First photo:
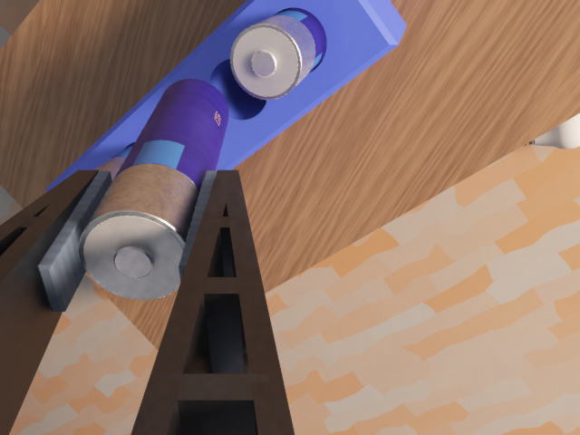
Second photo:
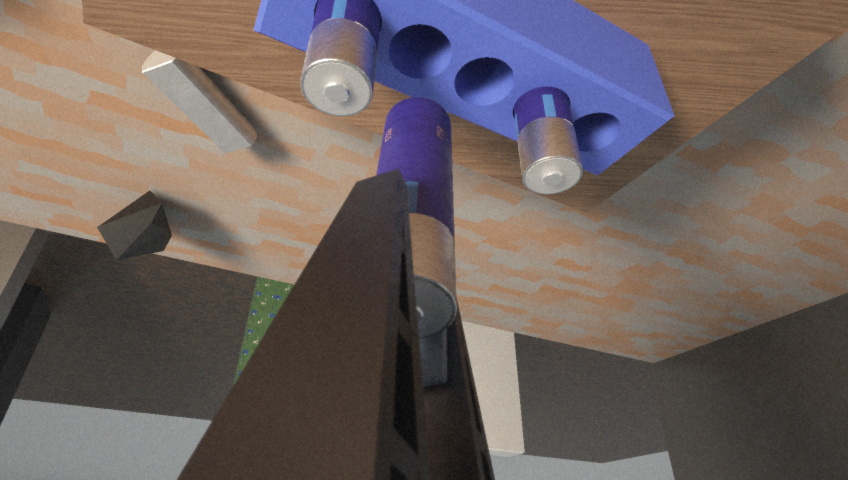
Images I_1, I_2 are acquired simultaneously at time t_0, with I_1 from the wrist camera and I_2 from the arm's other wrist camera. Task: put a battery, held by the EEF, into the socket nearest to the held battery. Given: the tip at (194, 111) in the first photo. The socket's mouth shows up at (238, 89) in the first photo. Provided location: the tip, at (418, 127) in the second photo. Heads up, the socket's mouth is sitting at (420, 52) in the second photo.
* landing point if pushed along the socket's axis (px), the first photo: (231, 86)
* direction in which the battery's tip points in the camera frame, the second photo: [0.03, -0.67, 0.74]

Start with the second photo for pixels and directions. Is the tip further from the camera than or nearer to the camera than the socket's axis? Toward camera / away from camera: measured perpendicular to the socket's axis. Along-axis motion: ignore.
further

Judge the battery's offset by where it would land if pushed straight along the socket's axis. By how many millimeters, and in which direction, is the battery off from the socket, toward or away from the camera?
2.4 mm away from the camera
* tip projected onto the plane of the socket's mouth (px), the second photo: (419, 59)
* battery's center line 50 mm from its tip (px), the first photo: (154, 210)
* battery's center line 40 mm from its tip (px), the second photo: (411, 220)

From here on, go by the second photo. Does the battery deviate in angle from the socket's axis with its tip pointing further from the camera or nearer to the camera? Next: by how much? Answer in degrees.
further, 15 degrees

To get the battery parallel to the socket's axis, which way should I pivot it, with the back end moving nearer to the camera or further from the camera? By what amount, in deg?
further, 15 degrees
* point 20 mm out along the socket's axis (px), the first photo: (214, 107)
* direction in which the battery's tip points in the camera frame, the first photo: [0.00, -0.53, 0.84]

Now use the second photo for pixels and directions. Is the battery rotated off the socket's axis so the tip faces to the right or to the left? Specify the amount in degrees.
right, 1 degree
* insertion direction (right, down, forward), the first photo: [0.25, -0.44, 0.86]
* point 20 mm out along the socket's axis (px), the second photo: (419, 98)
